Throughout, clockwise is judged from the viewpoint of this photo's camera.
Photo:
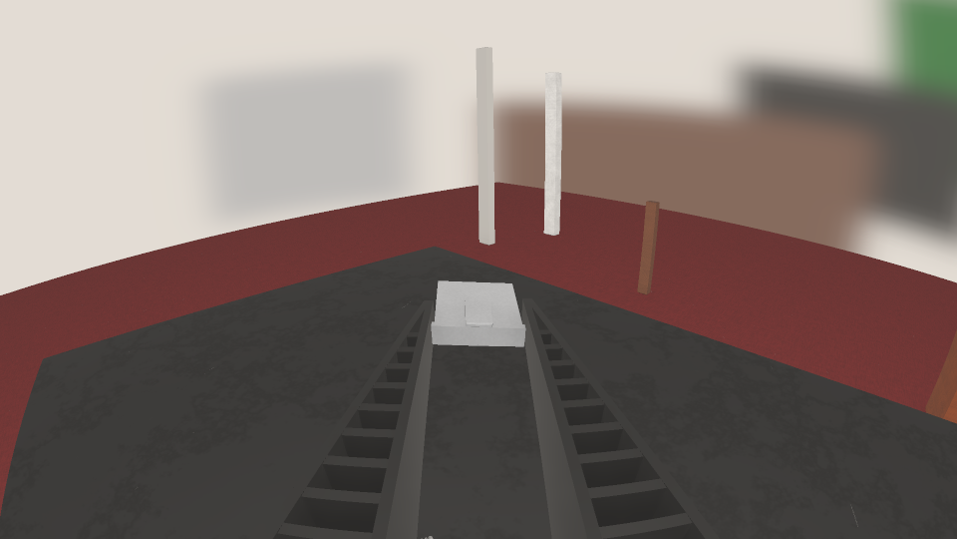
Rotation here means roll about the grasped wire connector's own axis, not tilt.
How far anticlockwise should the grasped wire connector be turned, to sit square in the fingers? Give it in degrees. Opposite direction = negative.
4
